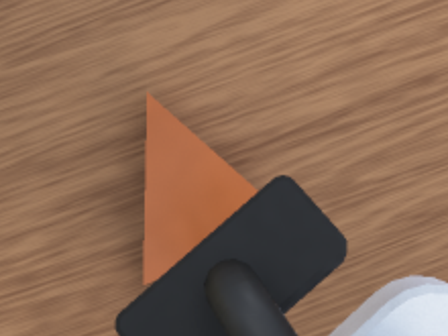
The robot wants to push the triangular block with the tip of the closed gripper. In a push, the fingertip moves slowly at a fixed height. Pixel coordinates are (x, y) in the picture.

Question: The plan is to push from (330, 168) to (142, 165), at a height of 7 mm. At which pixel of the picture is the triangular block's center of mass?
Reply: (193, 198)

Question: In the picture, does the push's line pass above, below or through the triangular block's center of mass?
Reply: Above it

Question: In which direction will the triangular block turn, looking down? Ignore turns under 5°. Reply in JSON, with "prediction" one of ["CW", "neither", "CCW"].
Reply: {"prediction": "CCW"}
